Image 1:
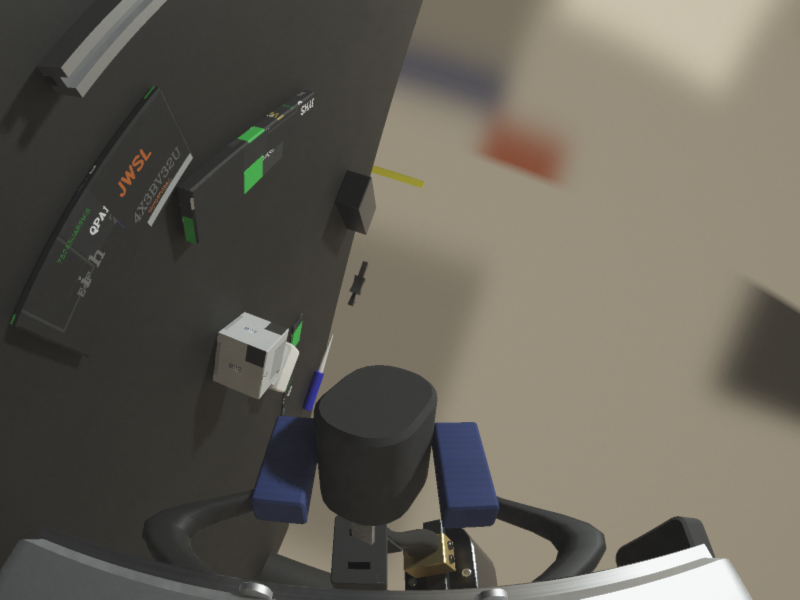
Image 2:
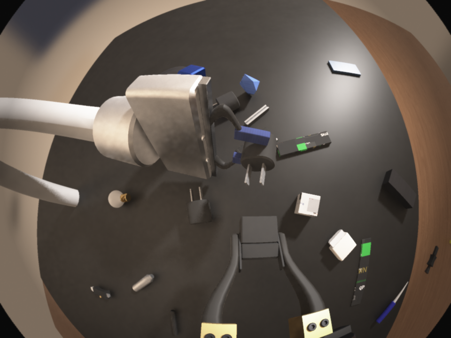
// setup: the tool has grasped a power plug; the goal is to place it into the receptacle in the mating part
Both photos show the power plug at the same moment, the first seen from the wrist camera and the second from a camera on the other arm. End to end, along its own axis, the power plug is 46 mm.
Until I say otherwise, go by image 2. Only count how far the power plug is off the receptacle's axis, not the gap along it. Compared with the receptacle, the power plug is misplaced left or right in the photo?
Left
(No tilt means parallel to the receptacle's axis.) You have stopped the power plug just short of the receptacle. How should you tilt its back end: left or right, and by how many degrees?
Left, 12°
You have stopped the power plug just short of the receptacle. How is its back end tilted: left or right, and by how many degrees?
Right, 12°
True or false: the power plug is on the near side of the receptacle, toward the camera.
True
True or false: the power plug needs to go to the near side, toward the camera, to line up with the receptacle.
False
